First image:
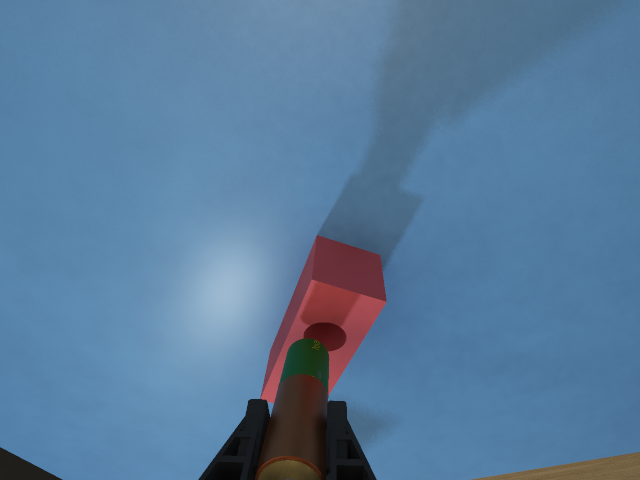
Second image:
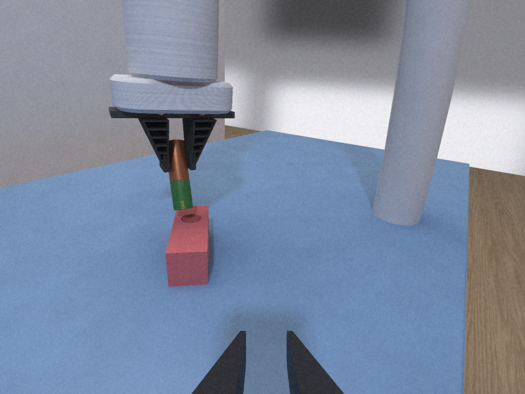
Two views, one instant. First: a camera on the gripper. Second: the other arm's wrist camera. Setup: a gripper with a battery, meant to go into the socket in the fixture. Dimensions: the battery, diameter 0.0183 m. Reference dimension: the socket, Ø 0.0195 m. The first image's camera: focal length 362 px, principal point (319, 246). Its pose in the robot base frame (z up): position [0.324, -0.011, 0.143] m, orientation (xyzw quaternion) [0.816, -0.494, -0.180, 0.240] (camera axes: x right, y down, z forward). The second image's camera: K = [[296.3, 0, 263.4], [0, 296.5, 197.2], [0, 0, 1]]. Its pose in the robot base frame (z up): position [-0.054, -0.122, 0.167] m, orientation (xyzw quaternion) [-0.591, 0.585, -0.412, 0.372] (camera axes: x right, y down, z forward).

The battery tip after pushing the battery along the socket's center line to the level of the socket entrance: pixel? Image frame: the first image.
(309, 337)
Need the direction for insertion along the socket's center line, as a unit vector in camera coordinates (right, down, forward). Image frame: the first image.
[0.06, -0.57, 0.82]
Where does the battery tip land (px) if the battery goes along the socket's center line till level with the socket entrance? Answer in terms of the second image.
(184, 219)
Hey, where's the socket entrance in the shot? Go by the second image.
(191, 218)
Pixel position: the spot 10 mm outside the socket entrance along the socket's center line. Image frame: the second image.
(190, 209)
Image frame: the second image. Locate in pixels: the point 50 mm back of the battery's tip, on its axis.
(176, 157)
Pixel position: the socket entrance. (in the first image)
(324, 337)
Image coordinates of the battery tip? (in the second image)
(183, 209)
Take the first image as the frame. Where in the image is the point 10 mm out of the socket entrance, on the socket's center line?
(323, 355)
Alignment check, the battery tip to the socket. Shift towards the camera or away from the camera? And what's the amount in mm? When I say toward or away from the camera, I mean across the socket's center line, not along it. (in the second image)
Away, 1.8 mm
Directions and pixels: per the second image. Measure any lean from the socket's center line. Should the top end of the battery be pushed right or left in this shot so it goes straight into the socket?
Right.
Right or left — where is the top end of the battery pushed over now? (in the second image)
It is pushed over to the left.
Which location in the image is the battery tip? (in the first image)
(307, 357)
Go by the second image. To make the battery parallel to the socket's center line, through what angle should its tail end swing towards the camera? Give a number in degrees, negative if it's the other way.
23
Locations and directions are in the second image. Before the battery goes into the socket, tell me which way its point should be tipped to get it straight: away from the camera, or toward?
Away
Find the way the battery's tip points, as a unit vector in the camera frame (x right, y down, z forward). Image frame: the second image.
[0.12, 0.99, 0.03]
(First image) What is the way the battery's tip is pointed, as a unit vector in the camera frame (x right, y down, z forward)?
[0.04, -0.20, 0.98]
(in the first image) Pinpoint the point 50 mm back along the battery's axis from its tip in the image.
(295, 444)
